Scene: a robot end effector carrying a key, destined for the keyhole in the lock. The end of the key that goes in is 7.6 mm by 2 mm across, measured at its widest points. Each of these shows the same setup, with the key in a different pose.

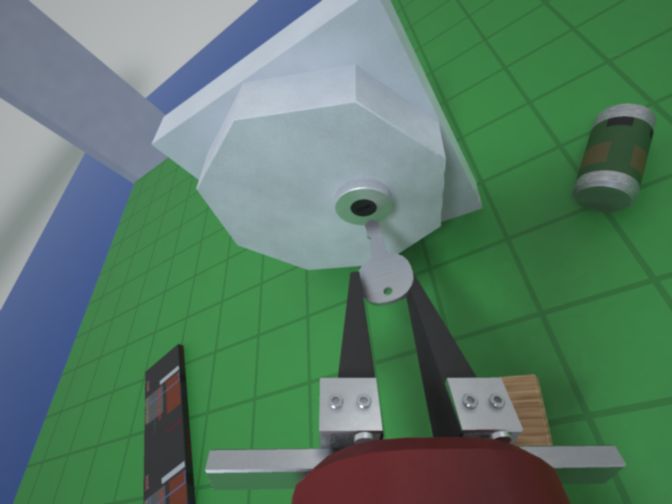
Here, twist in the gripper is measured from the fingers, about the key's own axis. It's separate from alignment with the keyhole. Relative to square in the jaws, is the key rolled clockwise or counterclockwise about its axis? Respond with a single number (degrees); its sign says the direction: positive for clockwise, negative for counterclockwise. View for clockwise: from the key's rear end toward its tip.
-22
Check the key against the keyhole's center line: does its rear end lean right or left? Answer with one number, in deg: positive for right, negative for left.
+9
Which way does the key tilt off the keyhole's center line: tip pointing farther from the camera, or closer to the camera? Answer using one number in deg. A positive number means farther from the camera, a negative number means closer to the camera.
+6
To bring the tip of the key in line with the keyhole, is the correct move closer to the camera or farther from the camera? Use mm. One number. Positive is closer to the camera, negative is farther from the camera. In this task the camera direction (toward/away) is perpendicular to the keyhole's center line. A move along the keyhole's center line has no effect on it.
+6.2
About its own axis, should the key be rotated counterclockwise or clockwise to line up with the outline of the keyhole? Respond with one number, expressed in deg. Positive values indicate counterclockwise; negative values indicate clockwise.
+14
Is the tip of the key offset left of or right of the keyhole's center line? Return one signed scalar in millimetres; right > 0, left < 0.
+3.3
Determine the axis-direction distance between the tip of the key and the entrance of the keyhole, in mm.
3.7

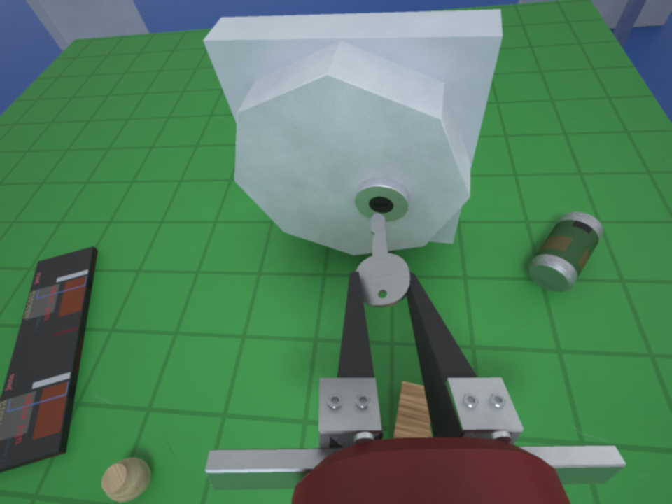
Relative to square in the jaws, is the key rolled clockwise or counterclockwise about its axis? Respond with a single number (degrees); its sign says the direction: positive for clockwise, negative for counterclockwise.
-22
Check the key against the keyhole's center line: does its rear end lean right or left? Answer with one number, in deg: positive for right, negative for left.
+12
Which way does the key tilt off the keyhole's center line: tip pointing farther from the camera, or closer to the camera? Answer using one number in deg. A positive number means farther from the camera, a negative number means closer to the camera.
-2
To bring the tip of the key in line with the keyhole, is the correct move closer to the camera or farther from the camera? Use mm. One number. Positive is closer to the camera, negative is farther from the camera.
-7.7
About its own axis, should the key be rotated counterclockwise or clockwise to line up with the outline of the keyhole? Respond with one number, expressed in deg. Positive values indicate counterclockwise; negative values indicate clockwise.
-12
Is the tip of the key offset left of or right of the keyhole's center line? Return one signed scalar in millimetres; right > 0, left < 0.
-1.2
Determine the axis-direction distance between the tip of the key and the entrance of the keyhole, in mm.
13.2

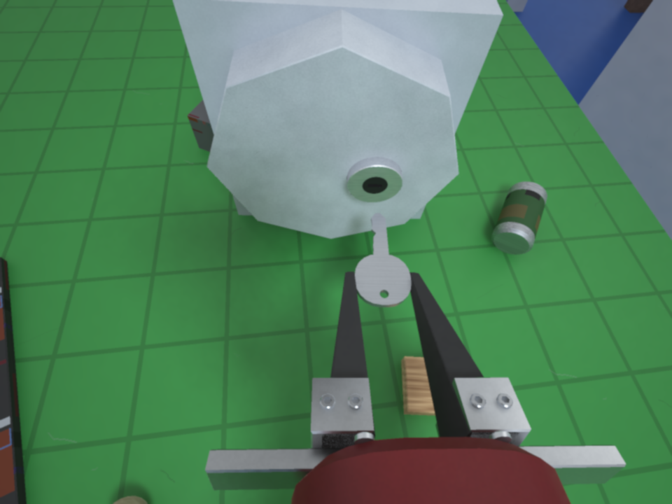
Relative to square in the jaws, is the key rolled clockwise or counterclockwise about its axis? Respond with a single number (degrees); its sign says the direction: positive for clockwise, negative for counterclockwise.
0
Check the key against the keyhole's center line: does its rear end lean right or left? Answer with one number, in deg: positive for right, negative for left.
0
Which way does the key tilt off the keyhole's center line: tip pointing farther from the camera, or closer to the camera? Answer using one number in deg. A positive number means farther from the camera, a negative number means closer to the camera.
0
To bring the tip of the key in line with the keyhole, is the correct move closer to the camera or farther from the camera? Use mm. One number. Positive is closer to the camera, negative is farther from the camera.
0.0
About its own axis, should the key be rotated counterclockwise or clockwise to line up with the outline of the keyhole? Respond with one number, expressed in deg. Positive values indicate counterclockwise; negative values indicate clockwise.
0
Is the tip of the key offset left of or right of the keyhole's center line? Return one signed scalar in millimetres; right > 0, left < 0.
0.0
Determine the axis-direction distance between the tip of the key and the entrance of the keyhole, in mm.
19.1

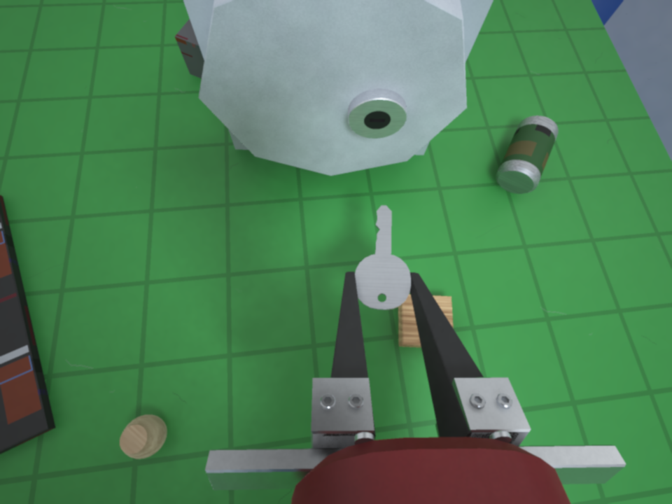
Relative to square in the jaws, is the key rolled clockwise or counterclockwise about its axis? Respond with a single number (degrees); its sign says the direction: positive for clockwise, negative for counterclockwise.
-9
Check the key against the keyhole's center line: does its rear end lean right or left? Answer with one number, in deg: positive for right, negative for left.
-4
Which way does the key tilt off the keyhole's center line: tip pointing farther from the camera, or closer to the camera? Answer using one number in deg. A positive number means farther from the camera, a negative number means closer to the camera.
-5
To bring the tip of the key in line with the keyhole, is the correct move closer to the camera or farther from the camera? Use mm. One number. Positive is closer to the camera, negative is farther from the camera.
+8.4
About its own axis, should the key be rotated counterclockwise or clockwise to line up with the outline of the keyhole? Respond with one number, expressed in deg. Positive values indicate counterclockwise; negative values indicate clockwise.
-9
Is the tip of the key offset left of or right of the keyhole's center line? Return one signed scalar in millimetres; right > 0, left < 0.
+1.2
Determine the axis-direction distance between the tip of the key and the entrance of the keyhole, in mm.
44.5

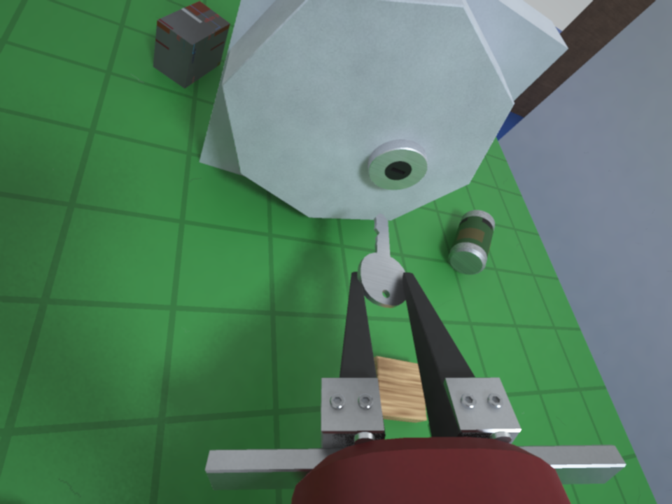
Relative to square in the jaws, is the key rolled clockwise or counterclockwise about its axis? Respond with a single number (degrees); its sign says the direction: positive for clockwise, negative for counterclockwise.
+24
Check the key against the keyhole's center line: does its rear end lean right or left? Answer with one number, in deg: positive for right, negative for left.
-2
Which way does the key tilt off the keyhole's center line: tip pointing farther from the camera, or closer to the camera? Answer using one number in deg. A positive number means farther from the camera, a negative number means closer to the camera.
+1
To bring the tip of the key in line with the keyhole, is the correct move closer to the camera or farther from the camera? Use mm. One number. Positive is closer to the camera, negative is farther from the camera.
+12.3
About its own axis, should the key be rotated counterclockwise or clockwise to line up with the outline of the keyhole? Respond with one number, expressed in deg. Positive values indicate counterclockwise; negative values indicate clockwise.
0
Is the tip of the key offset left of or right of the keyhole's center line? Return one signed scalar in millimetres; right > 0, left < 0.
-11.3
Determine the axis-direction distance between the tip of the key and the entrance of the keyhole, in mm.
16.8
